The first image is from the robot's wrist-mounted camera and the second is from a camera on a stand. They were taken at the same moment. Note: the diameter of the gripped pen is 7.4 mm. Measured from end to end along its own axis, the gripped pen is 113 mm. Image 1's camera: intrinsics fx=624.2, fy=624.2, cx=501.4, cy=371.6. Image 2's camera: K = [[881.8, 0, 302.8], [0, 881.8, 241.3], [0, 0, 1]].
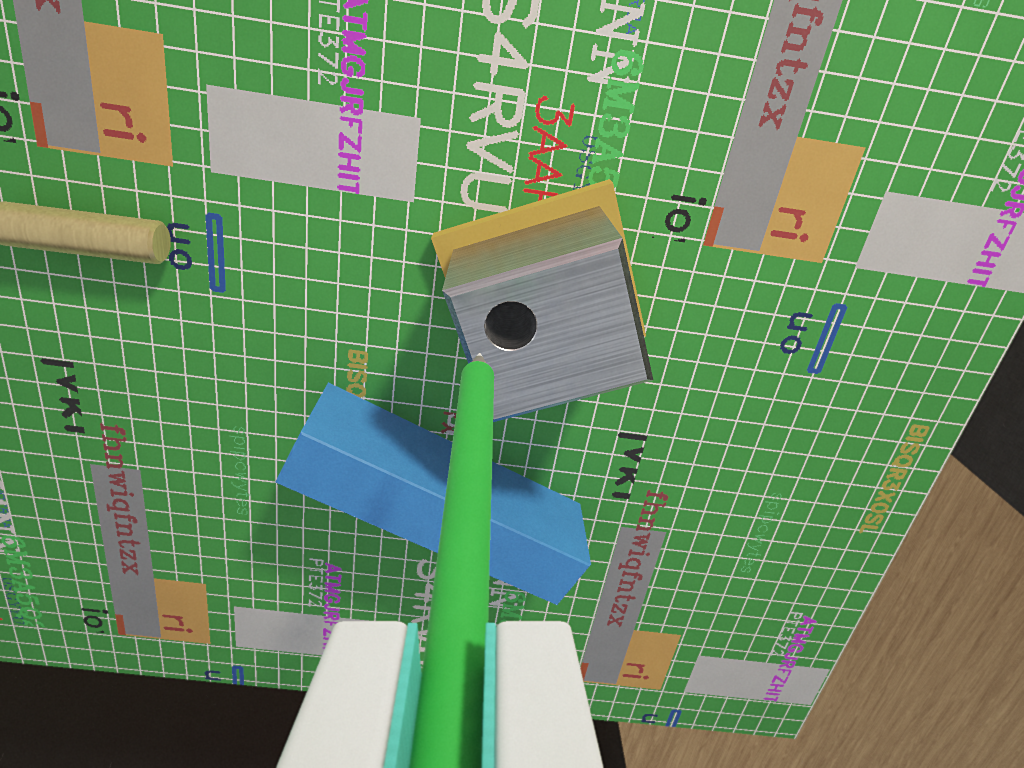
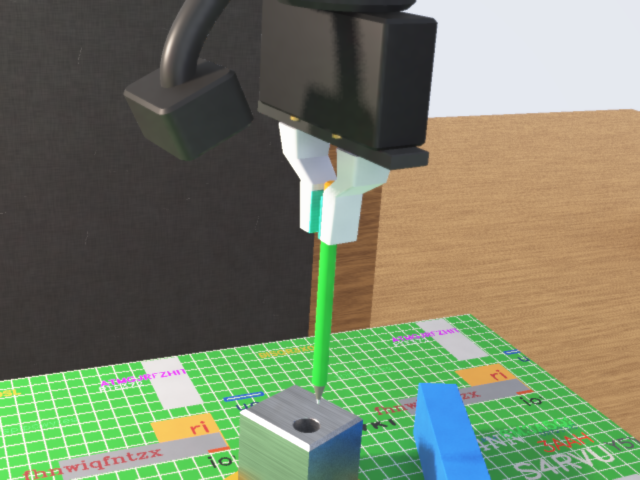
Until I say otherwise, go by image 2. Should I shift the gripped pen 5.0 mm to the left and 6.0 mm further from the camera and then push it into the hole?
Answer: Yes. It's already straight, so go ahead.
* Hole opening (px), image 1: (510, 326)
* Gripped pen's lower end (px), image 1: (479, 354)
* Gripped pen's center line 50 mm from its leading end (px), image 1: (470, 475)
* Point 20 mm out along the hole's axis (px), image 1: (512, 357)
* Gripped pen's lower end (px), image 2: (318, 403)
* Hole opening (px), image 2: (306, 425)
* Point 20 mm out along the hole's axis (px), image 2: (308, 390)
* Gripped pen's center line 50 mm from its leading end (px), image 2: (324, 311)
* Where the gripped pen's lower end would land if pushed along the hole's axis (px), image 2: (316, 432)
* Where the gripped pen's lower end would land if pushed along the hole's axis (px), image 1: (481, 329)
